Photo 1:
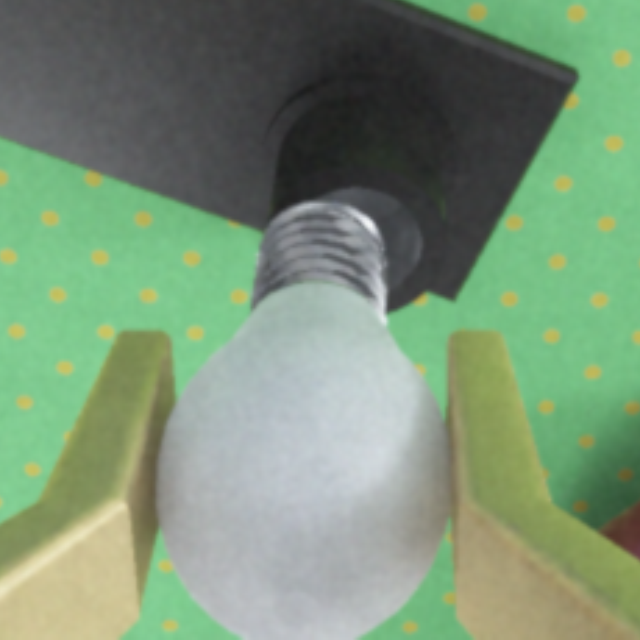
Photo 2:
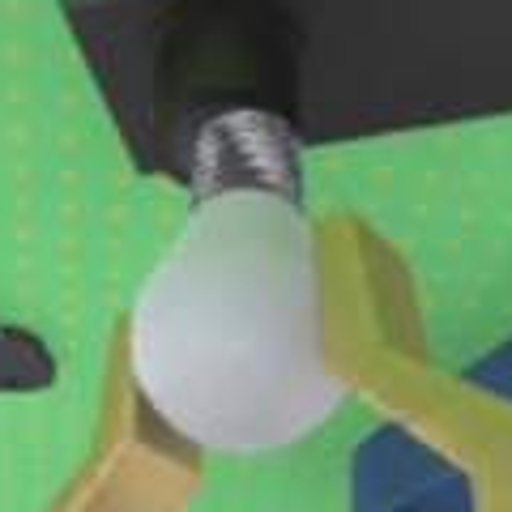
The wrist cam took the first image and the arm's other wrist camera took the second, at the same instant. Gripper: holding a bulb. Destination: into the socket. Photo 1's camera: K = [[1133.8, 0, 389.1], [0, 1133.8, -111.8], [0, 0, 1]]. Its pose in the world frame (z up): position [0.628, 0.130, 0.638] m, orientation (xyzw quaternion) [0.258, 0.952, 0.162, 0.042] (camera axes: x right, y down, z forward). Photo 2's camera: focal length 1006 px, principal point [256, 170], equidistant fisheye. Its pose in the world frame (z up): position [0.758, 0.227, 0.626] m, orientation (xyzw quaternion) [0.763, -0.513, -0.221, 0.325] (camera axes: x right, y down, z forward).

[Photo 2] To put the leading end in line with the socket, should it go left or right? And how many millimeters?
3.3 mm left
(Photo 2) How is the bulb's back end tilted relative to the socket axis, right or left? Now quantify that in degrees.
0.4° left
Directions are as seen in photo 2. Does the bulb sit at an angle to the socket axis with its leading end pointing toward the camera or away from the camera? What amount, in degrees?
0.1° toward
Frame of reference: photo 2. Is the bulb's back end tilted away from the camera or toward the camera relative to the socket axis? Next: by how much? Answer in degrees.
0.1° away
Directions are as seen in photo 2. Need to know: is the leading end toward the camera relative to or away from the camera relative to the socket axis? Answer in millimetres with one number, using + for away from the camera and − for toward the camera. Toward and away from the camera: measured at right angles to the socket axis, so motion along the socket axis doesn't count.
-1.7
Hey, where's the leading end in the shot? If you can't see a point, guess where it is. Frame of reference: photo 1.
[322, 250]
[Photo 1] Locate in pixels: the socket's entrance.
[356, 244]
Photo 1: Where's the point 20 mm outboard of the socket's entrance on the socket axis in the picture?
[351, 376]
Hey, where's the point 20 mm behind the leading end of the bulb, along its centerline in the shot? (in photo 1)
[312, 388]
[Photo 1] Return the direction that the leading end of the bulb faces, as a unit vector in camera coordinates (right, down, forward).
[-0.01, -0.33, 0.94]
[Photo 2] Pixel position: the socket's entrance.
[223, 144]
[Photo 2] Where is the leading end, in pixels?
[248, 147]
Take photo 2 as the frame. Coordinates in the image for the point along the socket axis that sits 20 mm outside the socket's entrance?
[219, 263]
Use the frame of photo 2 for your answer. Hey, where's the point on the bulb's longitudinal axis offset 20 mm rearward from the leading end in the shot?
[246, 269]
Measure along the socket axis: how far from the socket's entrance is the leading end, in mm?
2.2 mm
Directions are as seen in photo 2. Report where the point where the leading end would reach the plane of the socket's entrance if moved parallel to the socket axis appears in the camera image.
[248, 135]
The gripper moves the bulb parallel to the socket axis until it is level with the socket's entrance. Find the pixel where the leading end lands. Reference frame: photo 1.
[323, 238]
